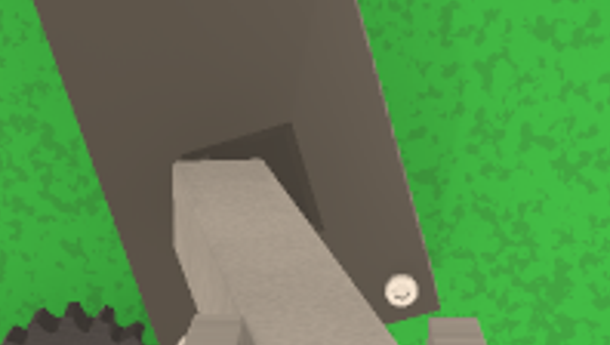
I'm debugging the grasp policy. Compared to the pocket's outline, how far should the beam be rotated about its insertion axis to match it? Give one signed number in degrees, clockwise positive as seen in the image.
-17°
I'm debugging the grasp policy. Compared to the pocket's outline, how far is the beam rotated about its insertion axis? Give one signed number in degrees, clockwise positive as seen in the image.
17°
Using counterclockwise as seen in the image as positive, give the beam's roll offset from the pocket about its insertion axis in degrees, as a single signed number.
-17
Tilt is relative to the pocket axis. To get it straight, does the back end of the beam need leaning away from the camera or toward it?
Away from the camera
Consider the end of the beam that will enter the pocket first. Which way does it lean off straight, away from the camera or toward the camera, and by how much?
Away from the camera, 4°
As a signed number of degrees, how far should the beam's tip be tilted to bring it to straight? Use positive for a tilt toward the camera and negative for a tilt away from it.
+4°
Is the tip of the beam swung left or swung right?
It's swung left.
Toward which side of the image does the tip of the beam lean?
Left
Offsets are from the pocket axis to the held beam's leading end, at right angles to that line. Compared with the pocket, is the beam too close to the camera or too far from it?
Too far
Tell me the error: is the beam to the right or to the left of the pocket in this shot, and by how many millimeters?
To the left, 4.9 millimeters
